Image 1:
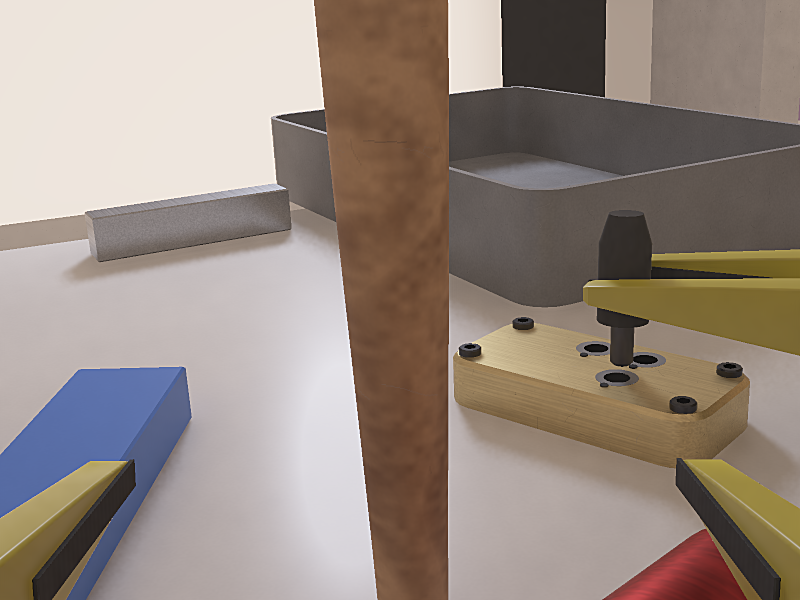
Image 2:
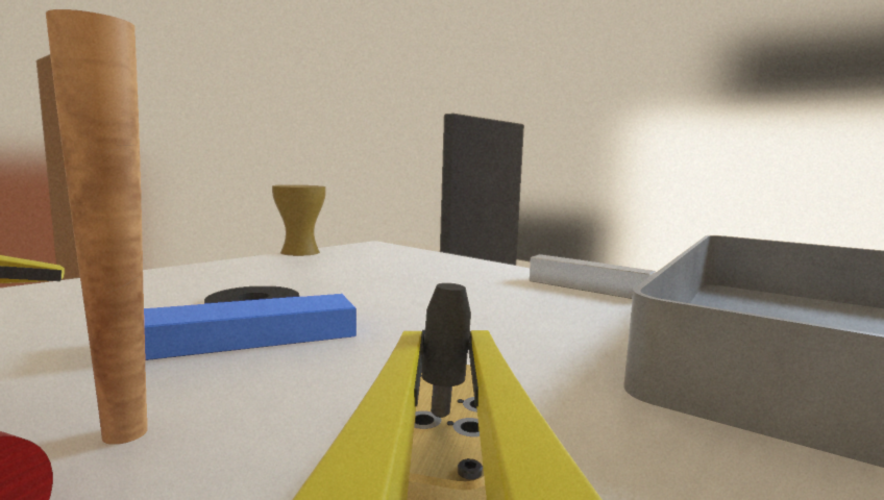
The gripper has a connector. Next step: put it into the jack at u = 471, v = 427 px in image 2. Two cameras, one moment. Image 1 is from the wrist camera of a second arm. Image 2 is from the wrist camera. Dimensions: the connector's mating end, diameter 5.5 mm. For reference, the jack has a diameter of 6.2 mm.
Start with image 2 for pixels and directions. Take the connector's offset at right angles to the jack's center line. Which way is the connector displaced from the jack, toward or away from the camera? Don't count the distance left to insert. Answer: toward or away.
away
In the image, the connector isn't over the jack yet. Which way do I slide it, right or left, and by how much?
Right, 8.8 mm
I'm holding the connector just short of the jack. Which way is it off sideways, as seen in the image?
Left.
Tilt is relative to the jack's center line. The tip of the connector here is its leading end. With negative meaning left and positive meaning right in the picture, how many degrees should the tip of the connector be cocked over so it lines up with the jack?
3°
